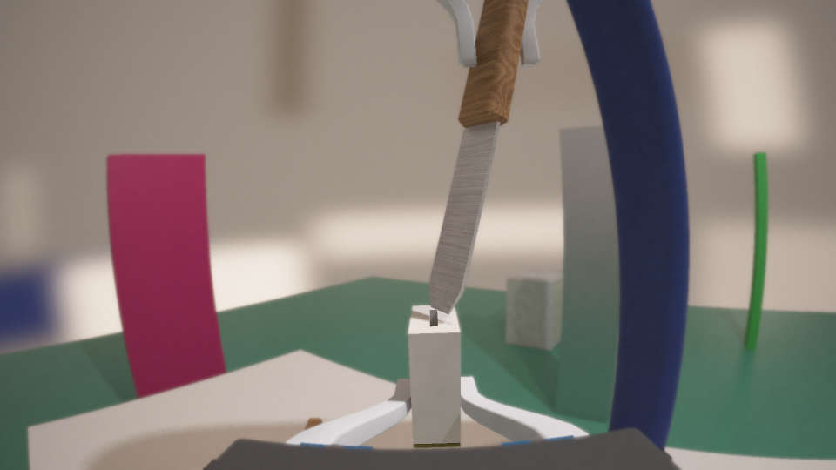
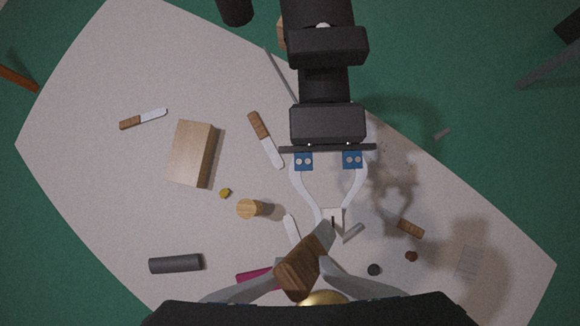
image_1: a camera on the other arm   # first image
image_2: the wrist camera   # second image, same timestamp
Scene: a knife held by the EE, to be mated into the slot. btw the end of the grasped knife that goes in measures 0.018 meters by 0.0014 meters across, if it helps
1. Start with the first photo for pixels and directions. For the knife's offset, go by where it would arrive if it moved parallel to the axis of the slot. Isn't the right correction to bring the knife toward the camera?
No

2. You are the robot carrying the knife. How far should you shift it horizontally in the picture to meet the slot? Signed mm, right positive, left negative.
-2.0 mm

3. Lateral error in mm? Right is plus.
2.0 mm

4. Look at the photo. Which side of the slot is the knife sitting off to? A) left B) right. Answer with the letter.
B

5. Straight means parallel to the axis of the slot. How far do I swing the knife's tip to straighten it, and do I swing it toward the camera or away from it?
8.1°, away from the camera

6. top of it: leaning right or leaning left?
right

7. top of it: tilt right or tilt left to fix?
left

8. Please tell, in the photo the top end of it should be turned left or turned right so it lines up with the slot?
left
